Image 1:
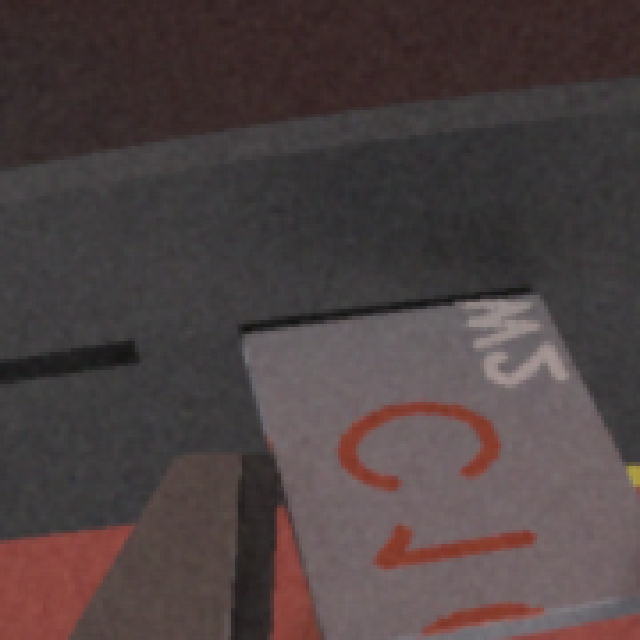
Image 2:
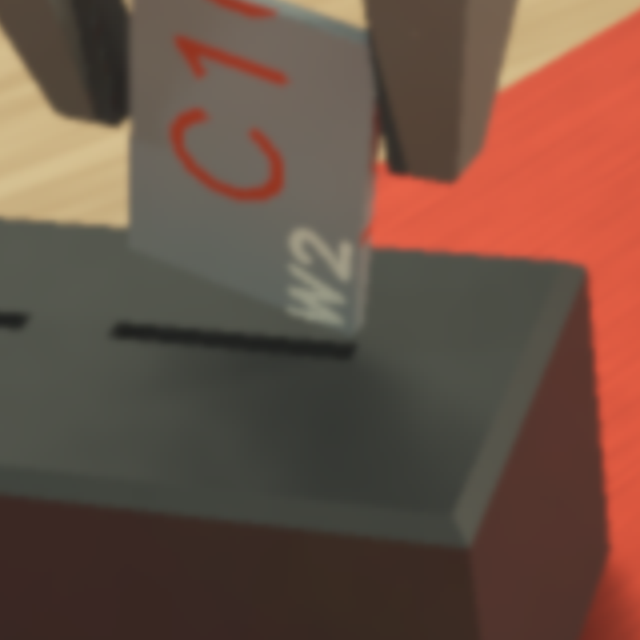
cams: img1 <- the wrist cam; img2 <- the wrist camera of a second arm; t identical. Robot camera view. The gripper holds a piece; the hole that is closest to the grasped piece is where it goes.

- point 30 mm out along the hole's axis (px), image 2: [176, 60]
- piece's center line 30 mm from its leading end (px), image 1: [501, 606]
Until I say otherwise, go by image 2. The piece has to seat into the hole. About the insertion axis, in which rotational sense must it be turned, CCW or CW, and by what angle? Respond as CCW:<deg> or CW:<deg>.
CCW:9.6
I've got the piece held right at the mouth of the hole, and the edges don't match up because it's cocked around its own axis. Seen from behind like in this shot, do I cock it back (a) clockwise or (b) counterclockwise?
b
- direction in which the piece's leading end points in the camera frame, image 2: [-0.07, 0.72, 0.69]
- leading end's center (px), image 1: [392, 321]
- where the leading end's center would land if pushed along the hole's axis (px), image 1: [391, 288]
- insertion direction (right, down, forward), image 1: [-0.01, -0.77, 0.64]
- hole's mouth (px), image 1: [385, 316]
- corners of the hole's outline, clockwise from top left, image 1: [236, 324], [531, 285], [534, 311], [243, 348]
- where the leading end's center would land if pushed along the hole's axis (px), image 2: [251, 323]
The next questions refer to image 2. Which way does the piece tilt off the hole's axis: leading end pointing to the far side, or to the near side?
far side
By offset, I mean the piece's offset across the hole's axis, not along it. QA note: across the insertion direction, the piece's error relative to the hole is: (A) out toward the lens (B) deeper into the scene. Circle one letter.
B
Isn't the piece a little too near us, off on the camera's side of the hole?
No
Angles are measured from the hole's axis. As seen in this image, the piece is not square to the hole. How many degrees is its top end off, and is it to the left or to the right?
10.2 degrees, to the right
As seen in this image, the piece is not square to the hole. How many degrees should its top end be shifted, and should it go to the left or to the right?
10.2 degrees, to the left
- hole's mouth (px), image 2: [231, 340]
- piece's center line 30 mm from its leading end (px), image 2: [257, 17]
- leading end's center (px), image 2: [244, 286]
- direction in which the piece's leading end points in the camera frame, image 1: [-0.23, -0.75, 0.62]
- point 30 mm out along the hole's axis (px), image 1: [392, 594]
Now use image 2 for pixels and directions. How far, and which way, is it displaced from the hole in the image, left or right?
2.1 mm right
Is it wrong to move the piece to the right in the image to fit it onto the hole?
Yes
